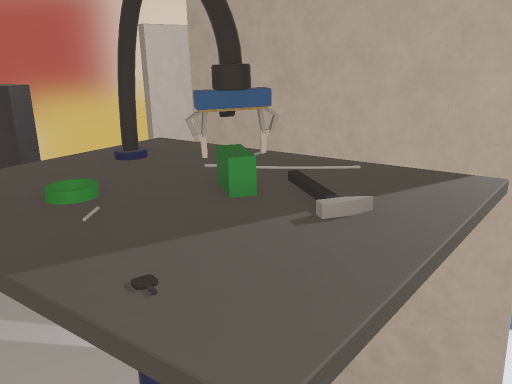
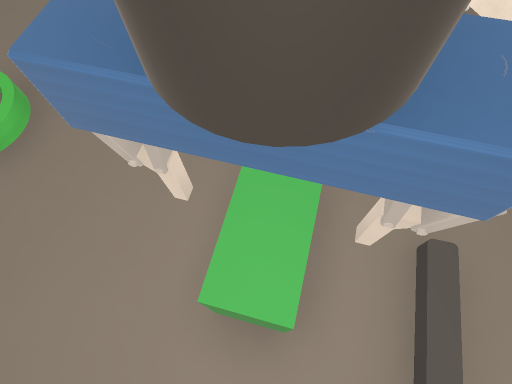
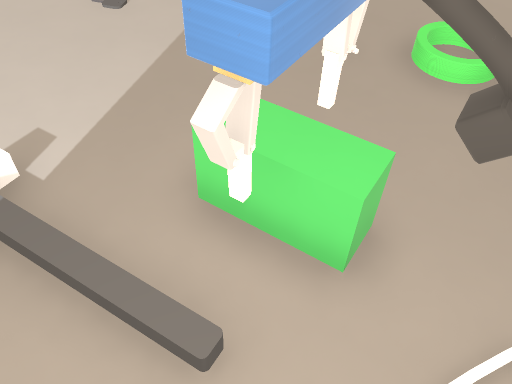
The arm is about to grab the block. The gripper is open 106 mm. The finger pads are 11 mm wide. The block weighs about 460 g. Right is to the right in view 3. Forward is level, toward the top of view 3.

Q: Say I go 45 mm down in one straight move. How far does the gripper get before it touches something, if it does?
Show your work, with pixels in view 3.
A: Path of the gripper's tip: (287, 144) to (283, 189)
Height above the table: 67 mm to 22 mm
Nothing is in the way.
Answer: All the way
